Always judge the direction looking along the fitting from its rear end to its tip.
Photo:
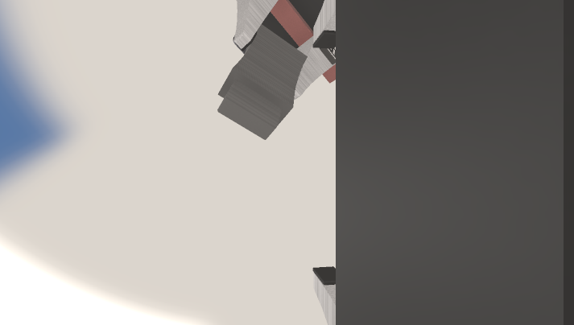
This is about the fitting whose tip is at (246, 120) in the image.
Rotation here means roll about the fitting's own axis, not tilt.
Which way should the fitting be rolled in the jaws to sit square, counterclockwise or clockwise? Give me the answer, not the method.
counterclockwise
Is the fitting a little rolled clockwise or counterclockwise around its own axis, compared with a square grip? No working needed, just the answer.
clockwise
